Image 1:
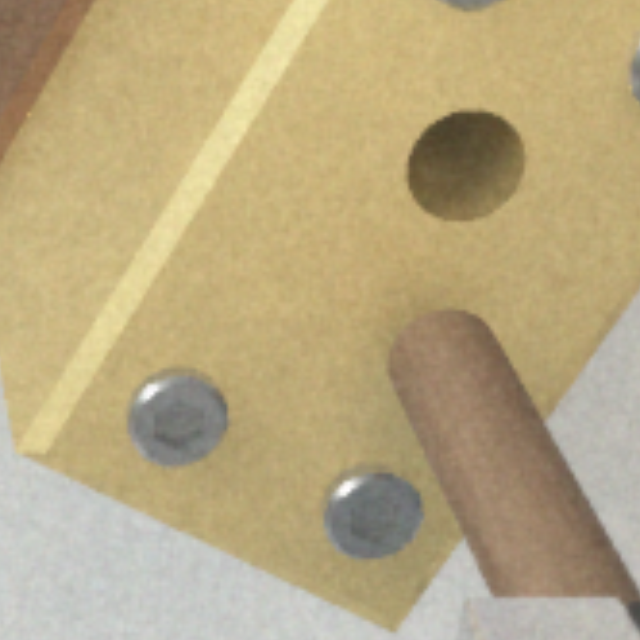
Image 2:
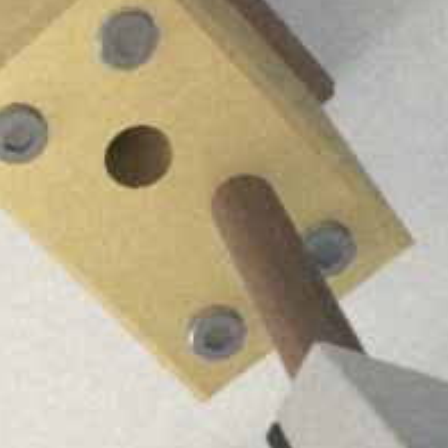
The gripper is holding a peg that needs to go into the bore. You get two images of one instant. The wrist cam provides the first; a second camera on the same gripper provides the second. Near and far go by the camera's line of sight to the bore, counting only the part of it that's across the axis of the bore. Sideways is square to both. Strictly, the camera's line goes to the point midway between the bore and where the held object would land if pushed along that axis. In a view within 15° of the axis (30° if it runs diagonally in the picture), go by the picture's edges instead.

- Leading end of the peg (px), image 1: [443, 360]
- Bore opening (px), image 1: [465, 166]
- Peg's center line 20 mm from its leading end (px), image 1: [550, 566]
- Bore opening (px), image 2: [138, 157]
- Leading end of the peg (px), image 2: [242, 204]
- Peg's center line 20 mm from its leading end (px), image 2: [309, 332]
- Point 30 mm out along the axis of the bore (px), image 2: [221, 353]
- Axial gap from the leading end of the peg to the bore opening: 2.0 mm
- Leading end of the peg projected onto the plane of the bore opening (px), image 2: [237, 193]
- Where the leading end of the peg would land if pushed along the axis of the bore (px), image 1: [434, 342]
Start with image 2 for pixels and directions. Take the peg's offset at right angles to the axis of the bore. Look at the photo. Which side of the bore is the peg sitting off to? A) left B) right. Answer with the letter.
B
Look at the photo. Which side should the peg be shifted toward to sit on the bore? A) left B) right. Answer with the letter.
A
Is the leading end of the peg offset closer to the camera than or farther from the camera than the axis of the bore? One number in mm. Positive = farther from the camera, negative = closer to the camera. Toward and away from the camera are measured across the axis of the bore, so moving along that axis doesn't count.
6.4
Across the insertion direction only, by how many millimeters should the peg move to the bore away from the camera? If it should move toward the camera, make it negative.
-6.4 mm
